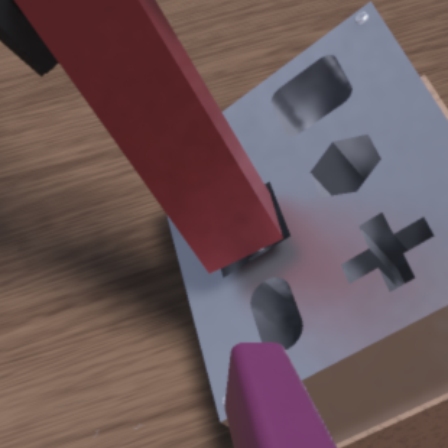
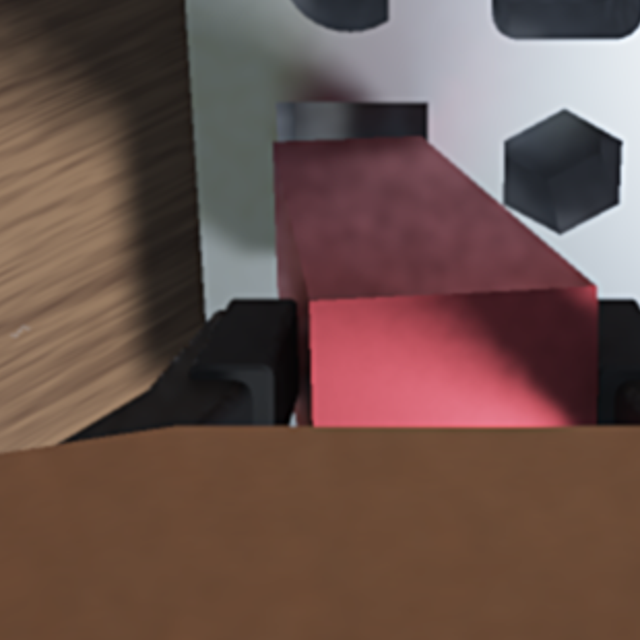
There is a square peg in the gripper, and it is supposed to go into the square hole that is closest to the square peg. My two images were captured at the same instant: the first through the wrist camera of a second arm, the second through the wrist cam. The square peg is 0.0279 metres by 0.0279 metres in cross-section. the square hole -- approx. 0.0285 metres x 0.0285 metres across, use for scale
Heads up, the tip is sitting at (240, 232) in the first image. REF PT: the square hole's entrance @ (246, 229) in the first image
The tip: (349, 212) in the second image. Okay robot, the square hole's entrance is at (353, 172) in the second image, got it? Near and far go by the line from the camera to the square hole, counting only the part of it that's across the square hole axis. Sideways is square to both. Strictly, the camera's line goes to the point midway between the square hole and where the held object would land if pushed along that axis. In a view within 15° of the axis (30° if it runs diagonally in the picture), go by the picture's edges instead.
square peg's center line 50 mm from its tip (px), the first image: (170, 125)
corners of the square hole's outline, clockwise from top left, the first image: (206, 223), (269, 181), (291, 236), (223, 278)
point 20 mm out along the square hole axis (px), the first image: (215, 201)
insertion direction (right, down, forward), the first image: [0.66, 0.40, 0.63]
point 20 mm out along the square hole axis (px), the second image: (346, 212)
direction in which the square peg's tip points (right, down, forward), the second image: [-0.15, -0.13, 0.98]
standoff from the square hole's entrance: 6 mm
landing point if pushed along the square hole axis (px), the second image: (351, 200)
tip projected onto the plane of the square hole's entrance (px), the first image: (249, 240)

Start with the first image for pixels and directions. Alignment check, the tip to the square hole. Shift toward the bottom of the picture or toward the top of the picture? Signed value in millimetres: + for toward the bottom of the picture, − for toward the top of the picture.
-2

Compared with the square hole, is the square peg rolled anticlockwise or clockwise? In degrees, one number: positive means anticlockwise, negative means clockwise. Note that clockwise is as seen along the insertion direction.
0.0

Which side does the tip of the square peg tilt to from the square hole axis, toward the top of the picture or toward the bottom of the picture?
down

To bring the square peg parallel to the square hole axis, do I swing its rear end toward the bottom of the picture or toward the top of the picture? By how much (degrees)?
down, 12.5 degrees

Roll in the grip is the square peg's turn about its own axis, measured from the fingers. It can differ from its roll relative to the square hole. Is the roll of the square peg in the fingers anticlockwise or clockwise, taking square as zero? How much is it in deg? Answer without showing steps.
anticlockwise, 0.9 degrees

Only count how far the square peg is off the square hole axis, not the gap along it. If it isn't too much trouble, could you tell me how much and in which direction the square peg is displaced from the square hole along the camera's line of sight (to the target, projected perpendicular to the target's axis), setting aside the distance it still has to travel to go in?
5 mm toward the camera
